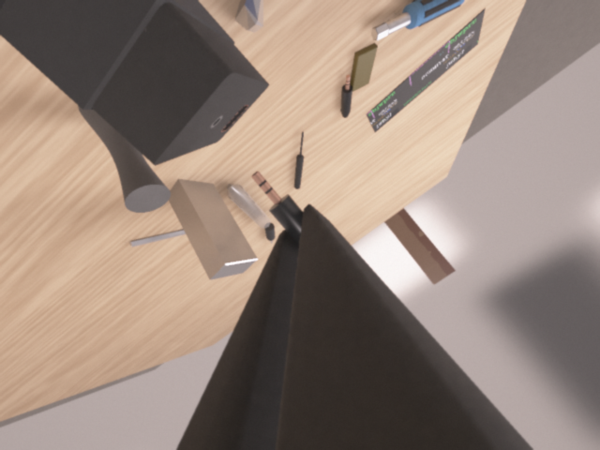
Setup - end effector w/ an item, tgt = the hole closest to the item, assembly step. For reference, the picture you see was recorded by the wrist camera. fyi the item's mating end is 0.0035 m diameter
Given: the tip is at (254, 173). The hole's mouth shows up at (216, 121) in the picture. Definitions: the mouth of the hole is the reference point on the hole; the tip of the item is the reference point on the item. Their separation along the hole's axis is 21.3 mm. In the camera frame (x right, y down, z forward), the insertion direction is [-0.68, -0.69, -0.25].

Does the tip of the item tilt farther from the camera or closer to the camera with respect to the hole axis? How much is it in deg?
0°

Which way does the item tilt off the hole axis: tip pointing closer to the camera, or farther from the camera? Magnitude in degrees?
0°

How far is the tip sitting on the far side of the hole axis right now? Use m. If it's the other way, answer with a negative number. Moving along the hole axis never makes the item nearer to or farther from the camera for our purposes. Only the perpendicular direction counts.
-0.0001

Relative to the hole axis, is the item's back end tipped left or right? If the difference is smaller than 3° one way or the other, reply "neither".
left

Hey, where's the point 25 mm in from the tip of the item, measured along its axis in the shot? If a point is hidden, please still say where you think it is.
(296, 224)

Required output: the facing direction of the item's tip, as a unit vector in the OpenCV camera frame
[-0.62, -0.74, -0.25]

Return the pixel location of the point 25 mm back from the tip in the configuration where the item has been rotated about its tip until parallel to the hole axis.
(300, 220)

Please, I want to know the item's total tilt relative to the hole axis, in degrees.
5°

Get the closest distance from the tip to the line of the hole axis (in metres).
0.0032 m
